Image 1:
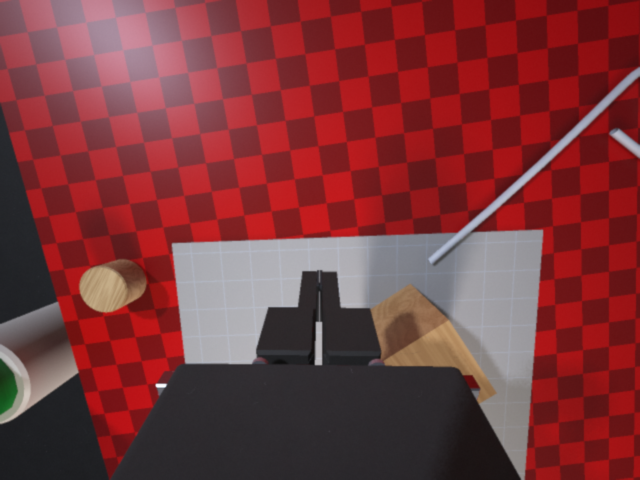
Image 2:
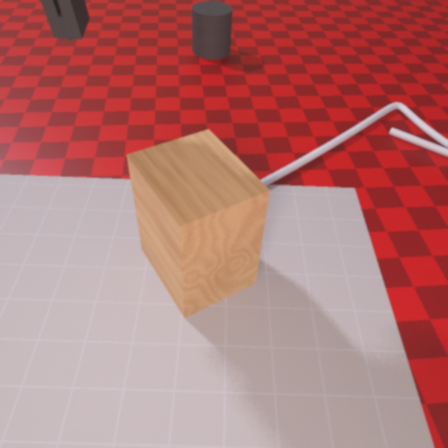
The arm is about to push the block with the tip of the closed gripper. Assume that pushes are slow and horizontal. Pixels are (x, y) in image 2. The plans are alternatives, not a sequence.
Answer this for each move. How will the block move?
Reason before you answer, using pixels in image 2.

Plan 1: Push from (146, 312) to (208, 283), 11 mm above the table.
Center of mass: (196, 224)
Looking along the push, its line passes 24 mm right of the center of mass.
Pushing on the right turns it counterclockwise.
Answer: It slides, and turns counterclockwise by about 40° (seen from above).

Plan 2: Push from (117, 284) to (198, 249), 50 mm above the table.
Center of mass: (196, 224)
Looking along the push, its line passes 25 mm right of the center of mass.
Pushing on the right turns it counterclockwise.
Answer: It slides, and turns counterclockwise by about 30° (seen from above).
